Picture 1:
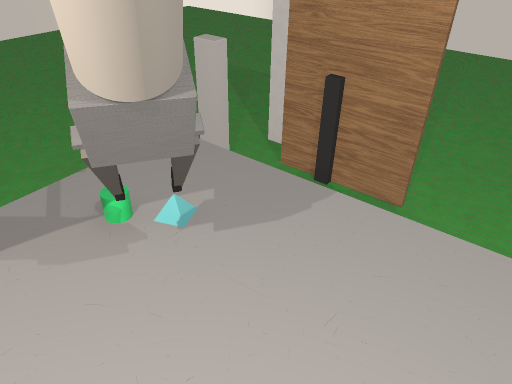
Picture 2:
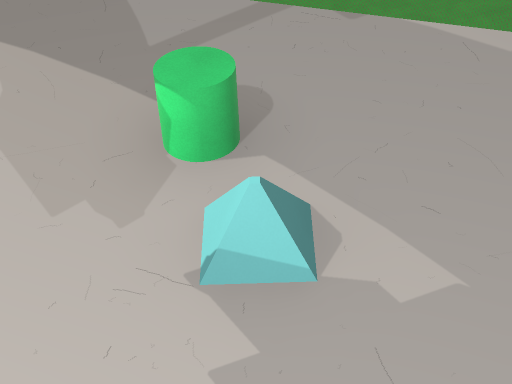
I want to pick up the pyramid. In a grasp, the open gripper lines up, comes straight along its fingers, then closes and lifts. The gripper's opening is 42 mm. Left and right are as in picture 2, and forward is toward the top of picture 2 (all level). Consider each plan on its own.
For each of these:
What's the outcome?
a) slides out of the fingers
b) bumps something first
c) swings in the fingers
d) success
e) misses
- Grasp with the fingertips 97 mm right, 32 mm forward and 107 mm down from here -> a
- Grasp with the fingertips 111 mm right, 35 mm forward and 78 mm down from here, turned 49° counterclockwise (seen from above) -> e
